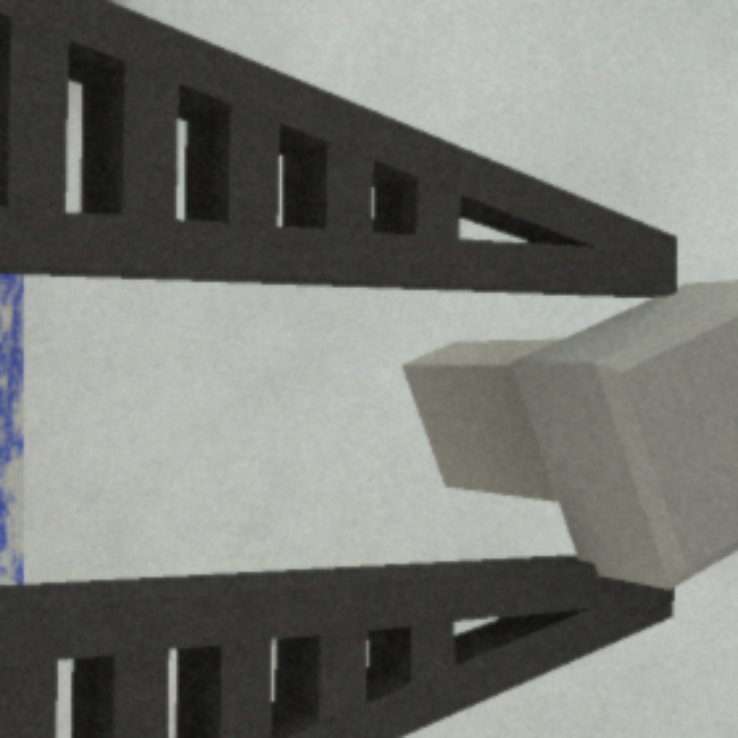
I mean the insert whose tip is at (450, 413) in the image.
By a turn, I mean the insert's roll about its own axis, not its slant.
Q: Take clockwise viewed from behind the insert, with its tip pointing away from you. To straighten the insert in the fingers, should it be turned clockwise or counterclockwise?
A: clockwise
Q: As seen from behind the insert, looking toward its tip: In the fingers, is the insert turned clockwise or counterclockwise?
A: counterclockwise
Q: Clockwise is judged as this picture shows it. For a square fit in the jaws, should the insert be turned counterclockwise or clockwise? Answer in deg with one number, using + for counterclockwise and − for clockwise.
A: -22
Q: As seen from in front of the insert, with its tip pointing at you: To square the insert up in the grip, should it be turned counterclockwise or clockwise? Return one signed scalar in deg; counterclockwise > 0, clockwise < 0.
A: +22
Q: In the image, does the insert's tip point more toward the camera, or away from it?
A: away
